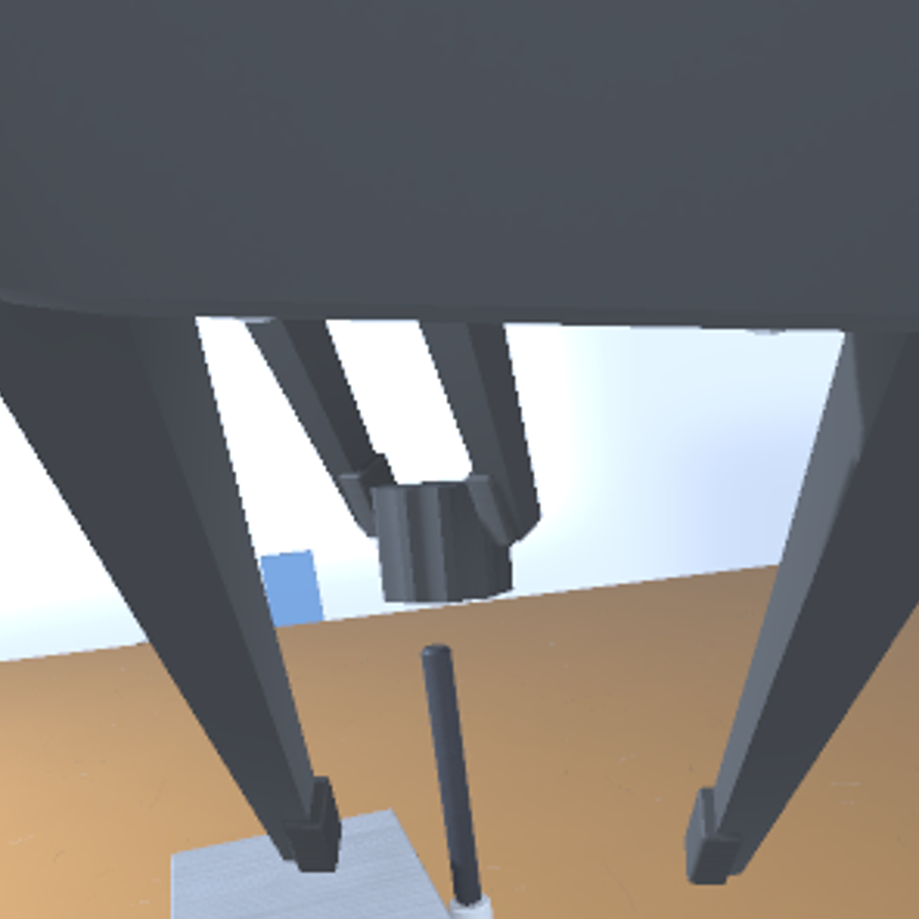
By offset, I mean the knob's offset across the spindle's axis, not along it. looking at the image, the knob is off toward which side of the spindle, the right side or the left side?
the right side

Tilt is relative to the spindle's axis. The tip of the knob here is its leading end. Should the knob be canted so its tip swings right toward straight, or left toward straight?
Right

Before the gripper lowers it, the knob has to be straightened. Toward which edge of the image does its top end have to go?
Left

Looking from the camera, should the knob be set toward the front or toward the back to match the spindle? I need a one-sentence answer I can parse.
It should be set toward the back.

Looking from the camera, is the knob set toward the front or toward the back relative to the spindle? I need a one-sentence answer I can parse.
It is set toward the front.

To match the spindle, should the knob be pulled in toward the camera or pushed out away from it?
Pushed out

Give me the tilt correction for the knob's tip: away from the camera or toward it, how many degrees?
Away from the camera, 2°
